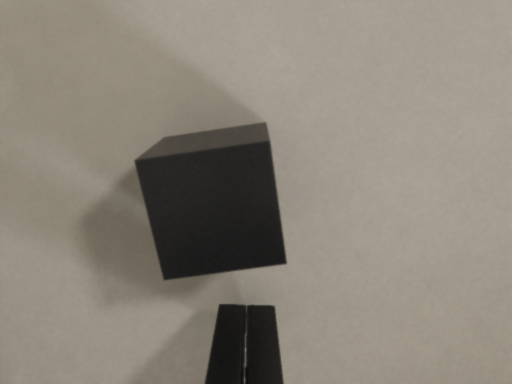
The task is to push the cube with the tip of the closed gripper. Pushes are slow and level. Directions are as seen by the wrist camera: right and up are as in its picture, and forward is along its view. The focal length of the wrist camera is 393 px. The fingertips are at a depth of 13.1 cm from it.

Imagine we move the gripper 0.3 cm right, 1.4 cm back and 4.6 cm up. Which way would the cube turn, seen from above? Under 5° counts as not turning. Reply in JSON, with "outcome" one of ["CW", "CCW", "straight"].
{"outcome": "CCW"}

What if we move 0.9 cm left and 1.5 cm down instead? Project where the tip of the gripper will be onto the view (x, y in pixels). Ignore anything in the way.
(220, 367)

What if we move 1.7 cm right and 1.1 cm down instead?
(298, 355)
